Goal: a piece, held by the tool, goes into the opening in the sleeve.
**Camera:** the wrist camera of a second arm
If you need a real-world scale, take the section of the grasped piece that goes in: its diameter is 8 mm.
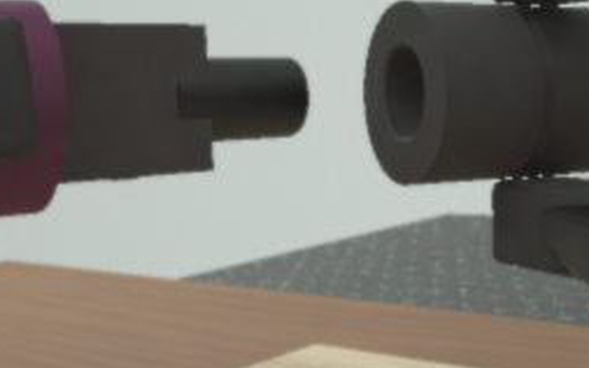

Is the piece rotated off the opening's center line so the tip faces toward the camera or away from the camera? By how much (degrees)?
away, 8°

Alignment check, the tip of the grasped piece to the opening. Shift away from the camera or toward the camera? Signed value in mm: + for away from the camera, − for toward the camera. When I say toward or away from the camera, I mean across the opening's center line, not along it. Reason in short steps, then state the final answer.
Tip at (290, 96), opening at (401, 92)
Gap along the axis ≈ 8.7 mm
Pushed straight in, it lands at (371, 95)
Its miss has a component of 30.0 px away from the camera
Scale that way ≈ 4.25 px/mm
Offset = 30.0 / 4.25 = 7.1 mm
Answer: -7.1

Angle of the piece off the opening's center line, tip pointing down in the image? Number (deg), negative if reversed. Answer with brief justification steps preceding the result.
Tip at (290, 96)
20 mm back along its center line: (79, 104)
If it were straight, that would be at (71, 100)
The difference has a component of 4.2 px down in the image
At about 11.4 px/mm, that's 4.2 / 11.4 = 0.4 mm
Its back end leans asin(0.4 / 20) = 1° that way, so its tip points up in the image
Answer: -1
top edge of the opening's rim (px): (401, 46)
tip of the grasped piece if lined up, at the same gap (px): (317, 94)
